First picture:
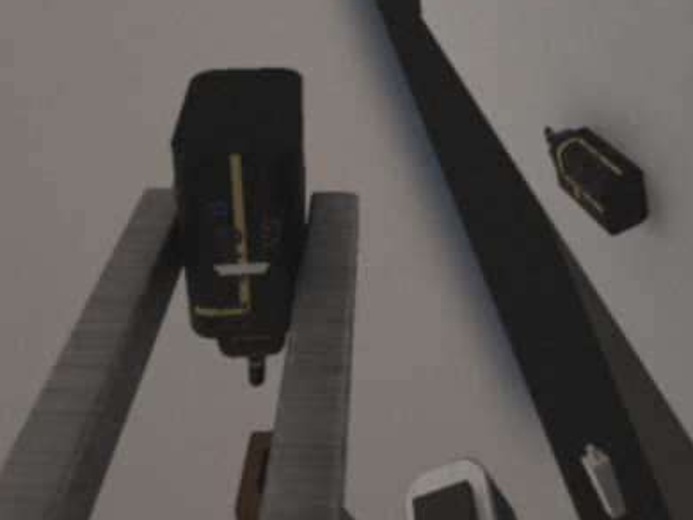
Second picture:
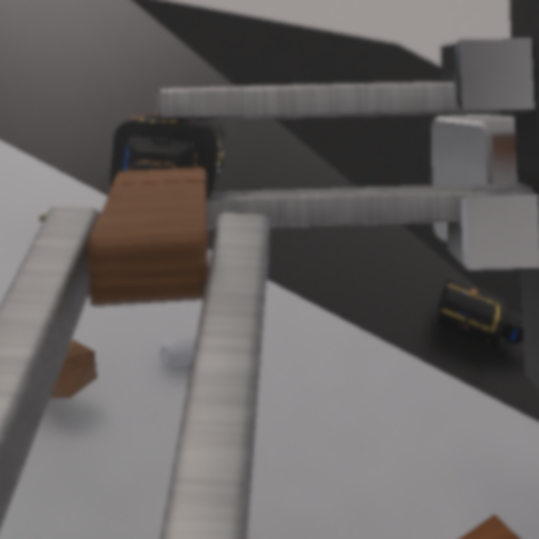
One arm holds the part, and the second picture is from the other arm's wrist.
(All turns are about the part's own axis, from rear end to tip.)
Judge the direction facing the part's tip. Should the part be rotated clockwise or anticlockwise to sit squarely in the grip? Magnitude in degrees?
anticlockwise, 6 degrees

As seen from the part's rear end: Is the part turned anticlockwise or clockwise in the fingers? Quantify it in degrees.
anticlockwise, 6 degrees
